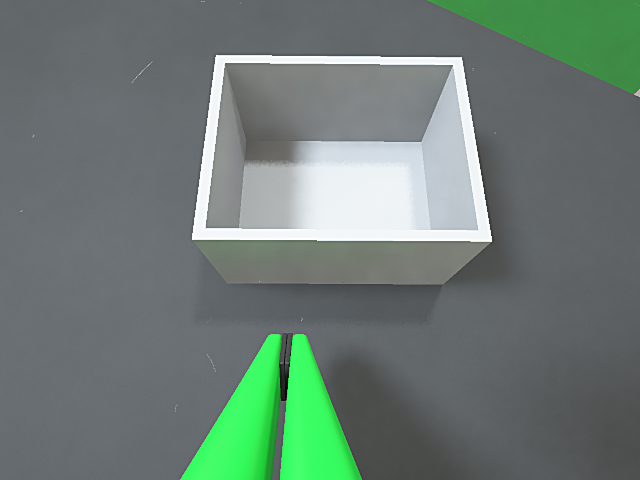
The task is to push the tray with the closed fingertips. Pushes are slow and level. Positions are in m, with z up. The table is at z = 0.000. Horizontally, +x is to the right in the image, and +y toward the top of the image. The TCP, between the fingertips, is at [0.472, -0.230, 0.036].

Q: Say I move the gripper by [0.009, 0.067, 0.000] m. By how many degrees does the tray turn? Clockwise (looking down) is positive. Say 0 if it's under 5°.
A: 11

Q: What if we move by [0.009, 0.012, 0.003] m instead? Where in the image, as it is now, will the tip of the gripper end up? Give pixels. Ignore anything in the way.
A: [315, 315]

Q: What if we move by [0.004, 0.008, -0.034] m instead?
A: [303, 340]

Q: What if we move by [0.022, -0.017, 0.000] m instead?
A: [353, 404]

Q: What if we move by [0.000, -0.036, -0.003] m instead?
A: [285, 467]

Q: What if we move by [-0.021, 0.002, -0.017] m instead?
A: [238, 349]

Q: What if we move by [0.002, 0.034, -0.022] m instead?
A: [297, 276]

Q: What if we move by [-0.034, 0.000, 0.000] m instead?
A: [191, 351]

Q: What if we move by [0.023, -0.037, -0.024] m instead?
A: [350, 460]
